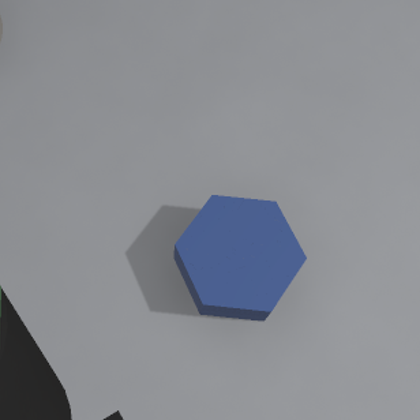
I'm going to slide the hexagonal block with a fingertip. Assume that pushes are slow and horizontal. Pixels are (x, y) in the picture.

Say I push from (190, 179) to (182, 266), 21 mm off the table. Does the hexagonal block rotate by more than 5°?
Yes.
